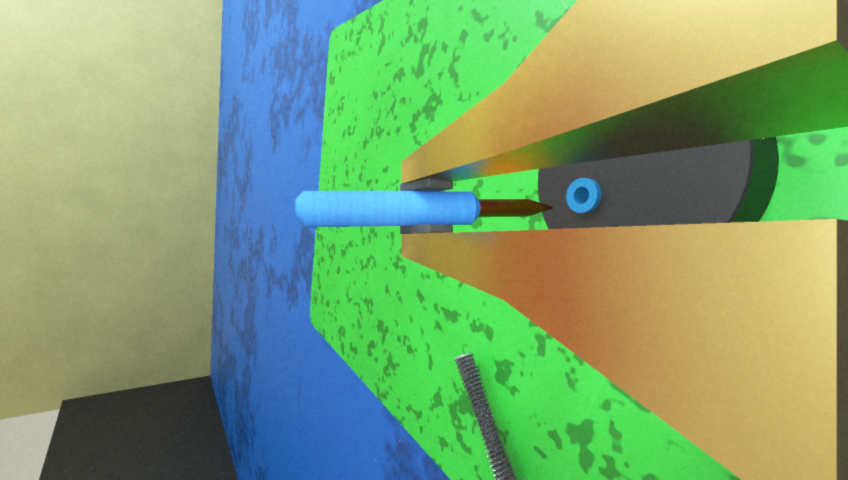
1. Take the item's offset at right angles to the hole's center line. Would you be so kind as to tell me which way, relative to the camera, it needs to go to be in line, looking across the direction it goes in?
Away from the camera
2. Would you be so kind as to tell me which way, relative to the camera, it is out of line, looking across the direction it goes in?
Toward the camera
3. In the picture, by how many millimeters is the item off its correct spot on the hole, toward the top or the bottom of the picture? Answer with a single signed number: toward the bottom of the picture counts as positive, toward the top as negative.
+4.5 mm
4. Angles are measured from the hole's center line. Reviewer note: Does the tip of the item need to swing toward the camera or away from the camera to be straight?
The tip needs to swing 22° away from the camera.
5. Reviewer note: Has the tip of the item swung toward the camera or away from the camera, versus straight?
The tip has swung 22° toward the camera.
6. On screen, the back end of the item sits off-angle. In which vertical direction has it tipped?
Down
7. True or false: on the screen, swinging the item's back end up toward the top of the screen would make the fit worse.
False
